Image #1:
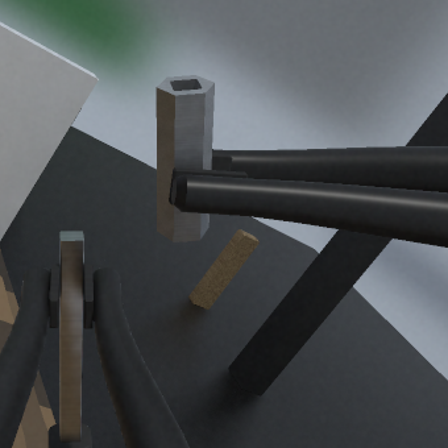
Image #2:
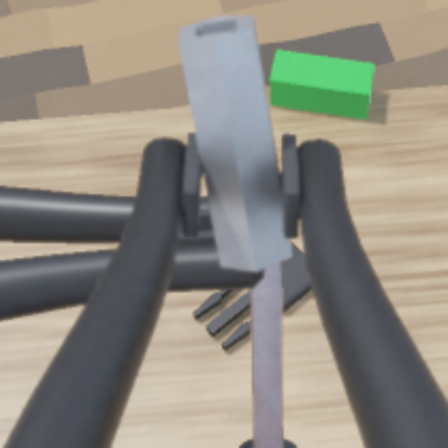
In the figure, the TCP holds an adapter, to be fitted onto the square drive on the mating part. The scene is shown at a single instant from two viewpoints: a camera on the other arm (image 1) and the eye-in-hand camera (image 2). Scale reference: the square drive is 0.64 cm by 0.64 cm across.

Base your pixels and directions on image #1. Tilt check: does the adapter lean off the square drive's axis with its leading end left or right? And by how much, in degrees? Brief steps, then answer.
Leading end at x=182, y=229
30 mm back along its center line: x=184, y=125
If it were straight, that would be at x=191, y=119
The difference has a component of 7.3 px left
At about 4.08 px/mm, that's 7.3 / 4.08 = 1.8 mm
Its rear end leans asin(1.8 / 30) = 3° that way, so its leading end points right
So: 3° right
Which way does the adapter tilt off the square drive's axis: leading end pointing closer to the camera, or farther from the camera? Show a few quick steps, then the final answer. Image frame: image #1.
If it were straight, the adapter would be seen about 67° from end-on
It's seen about 58° from end-on
Its rear end leans 67 - 58 = 9° closer to the camera, so its leading end points farther from the camera
So: Farther
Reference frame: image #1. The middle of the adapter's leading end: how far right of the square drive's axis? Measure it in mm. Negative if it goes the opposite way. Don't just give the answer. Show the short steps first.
Leading end at x=182, y=229, square drive at x=71, y=236
Gap along the axis ≈ 2.2 mm
Pushed straight on, it lands at x=182, y=237
Its miss has a component of 110.4 px right
Scale that way ≈ 3.74 px/mm
Offset = 110.4 / 3.74 = 29.5 mm
So: +29.5
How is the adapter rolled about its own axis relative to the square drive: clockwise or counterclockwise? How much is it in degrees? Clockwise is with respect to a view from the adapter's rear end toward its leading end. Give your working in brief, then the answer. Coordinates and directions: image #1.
Across its leading end, its midline runs from x=158, y=231 to x=207, y=228
Matched to the square drive, that would run from x=158, y=232 to x=207, y=227
So it's rolled about 1° clockwise
So: 1° clockwise
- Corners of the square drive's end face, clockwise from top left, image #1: x=59, y=231, x=82, y=231, x=84, y=240, x=60, y=241
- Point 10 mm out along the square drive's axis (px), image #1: x=72, y=201
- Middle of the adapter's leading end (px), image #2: x=256, y=253
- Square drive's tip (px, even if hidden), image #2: x=264, y=182
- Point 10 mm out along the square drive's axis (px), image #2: x=263, y=136
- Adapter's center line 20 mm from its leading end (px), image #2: x=237, y=145
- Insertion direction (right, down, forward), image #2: [0.02, 0.92, 0.38]
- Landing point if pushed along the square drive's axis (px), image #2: x=256, y=264
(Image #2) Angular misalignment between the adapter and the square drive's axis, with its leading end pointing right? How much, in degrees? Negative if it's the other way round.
+8
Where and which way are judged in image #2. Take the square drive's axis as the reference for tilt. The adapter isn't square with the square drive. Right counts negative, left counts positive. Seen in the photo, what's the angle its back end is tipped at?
8°
